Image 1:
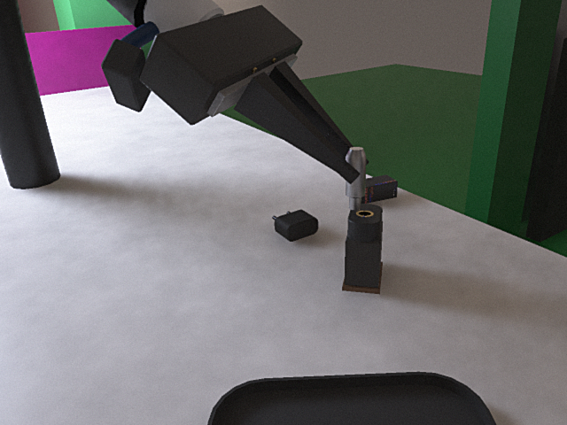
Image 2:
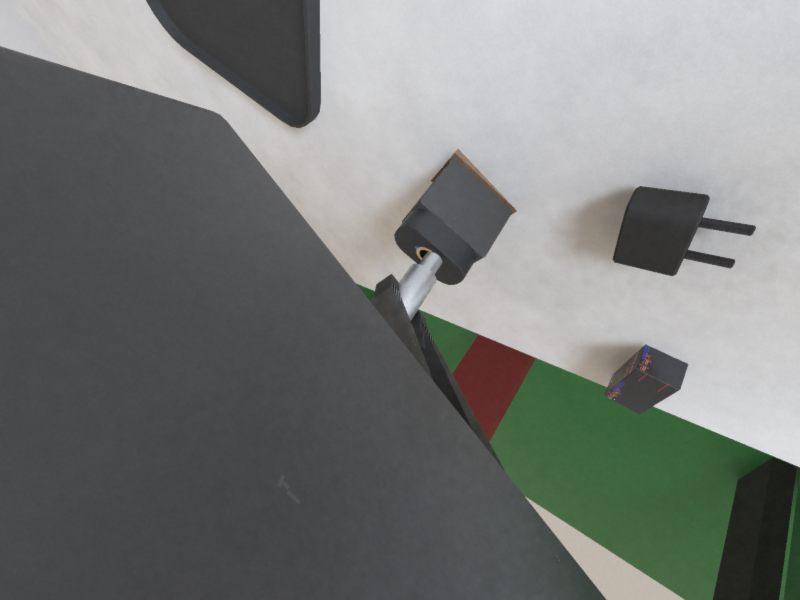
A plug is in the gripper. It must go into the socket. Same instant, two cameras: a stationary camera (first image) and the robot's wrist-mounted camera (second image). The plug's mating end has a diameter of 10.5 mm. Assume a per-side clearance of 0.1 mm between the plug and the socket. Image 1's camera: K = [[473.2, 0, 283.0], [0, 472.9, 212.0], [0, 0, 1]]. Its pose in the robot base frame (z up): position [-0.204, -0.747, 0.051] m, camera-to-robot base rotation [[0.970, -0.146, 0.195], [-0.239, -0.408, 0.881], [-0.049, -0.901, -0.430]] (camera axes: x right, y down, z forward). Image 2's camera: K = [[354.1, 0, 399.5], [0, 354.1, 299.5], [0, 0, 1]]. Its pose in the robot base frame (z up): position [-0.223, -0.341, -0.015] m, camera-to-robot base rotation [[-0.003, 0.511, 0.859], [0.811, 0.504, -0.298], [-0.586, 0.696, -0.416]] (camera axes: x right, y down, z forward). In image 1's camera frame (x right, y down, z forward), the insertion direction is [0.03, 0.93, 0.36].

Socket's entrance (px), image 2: (427, 256)
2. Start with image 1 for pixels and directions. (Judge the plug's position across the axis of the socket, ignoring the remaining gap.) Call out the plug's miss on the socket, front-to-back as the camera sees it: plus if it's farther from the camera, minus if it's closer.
+3.2 mm
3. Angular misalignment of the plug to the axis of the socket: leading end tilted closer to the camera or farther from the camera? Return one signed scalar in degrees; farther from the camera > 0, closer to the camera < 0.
0.0
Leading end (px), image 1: (354, 209)
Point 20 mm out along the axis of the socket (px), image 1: (365, 191)
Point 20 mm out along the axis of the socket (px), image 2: (409, 281)
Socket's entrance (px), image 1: (364, 213)
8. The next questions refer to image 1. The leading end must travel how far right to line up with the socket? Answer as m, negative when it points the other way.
+0.0086
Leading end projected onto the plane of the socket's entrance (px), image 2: (437, 254)
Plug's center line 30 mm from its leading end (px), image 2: (408, 296)
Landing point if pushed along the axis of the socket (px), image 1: (354, 212)
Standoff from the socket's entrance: 0.0022 m
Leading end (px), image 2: (435, 256)
